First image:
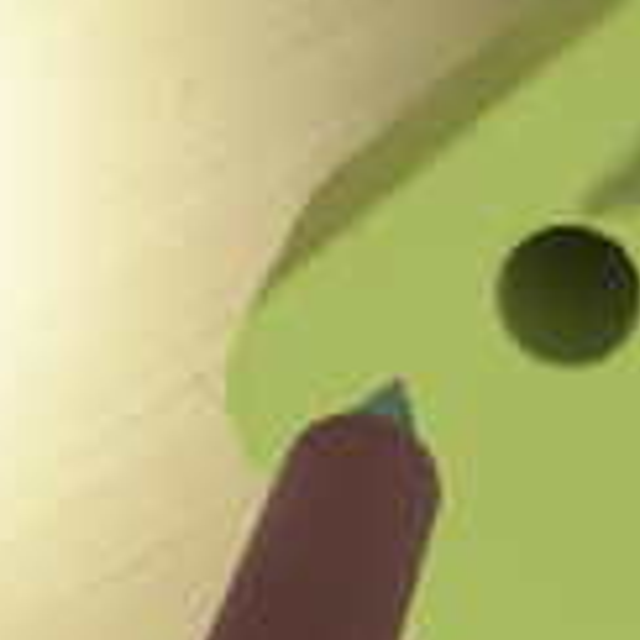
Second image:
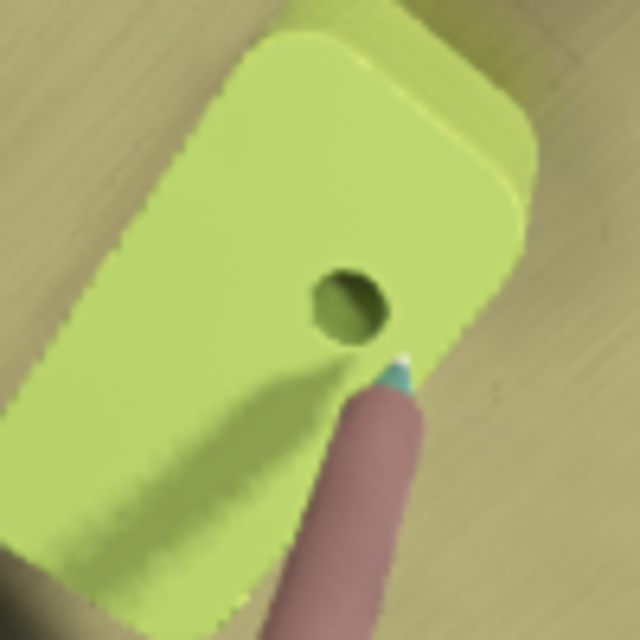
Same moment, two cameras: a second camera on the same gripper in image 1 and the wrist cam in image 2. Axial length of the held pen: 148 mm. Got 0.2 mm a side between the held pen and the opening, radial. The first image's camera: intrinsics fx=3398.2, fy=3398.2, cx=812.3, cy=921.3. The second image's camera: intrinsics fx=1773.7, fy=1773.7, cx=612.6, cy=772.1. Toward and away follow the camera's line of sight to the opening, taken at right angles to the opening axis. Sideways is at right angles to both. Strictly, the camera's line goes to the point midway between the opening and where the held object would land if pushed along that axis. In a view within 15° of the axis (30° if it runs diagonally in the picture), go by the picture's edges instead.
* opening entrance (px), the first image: [570, 296]
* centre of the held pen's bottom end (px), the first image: [397, 385]
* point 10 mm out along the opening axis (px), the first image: [559, 341]
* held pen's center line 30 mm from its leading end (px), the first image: [334, 560]
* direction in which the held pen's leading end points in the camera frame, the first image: [0.01, -0.46, 0.89]
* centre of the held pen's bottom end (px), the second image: [402, 358]
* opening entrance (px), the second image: [347, 309]
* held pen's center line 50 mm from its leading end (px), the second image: [337, 567]
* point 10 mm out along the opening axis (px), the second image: [335, 339]
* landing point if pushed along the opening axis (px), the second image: [421, 297]
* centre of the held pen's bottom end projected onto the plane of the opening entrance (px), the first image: [431, 292]

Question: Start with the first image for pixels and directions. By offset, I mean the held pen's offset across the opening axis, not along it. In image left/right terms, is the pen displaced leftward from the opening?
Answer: Yes

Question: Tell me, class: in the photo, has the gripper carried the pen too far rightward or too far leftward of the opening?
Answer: It has carried it too far leftward.
